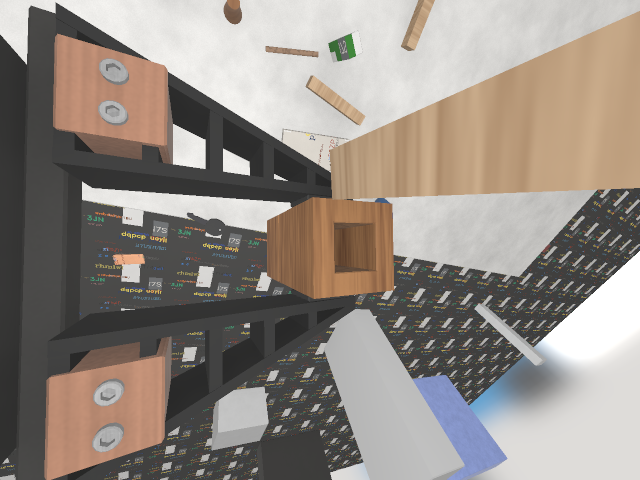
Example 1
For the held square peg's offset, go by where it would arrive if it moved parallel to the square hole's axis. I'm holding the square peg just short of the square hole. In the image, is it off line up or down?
up

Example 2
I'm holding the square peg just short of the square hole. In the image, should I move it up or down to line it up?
down

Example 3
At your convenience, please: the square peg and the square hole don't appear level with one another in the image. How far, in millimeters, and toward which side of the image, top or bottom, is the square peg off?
Toward the top, 20.6 mm

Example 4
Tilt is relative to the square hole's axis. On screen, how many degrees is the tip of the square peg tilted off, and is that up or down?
9°, up

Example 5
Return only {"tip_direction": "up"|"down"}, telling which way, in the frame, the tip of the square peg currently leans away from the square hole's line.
{"tip_direction": "up"}

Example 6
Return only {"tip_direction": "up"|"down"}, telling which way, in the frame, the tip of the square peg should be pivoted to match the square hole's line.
{"tip_direction": "down"}

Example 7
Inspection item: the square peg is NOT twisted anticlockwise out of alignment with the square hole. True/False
False
